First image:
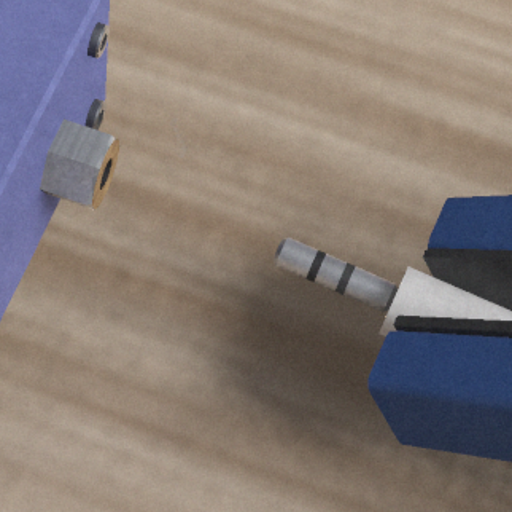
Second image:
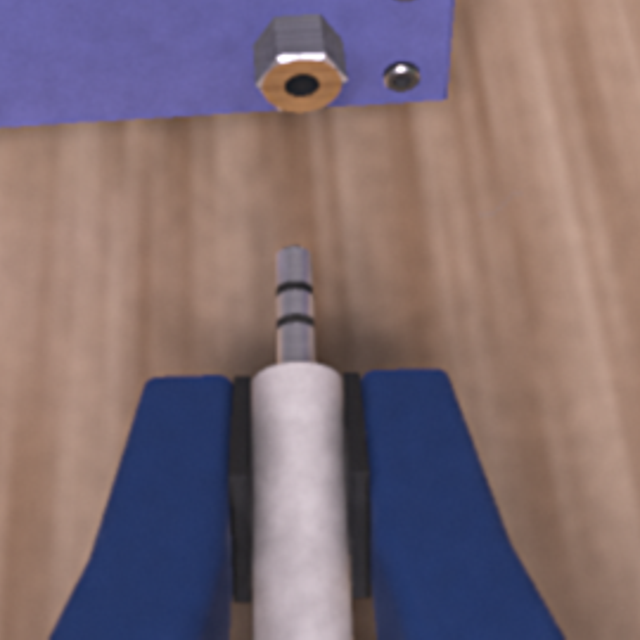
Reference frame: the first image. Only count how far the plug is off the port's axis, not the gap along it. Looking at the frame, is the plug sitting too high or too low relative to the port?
Too low
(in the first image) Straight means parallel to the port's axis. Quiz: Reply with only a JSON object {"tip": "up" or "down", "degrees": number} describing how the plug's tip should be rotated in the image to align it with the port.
{"tip": "down", "degrees": 5}
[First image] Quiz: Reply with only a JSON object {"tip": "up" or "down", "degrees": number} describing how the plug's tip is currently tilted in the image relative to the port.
{"tip": "up", "degrees": 5}
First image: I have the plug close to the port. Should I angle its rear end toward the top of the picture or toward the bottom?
Top
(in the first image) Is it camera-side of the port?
Yes.
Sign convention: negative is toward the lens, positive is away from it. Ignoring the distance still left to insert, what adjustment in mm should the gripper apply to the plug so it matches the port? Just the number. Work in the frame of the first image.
1.3
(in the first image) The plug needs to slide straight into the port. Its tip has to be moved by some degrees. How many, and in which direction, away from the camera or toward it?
3 degrees, away from the camera.
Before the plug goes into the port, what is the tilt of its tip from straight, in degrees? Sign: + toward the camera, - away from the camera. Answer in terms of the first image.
+3°
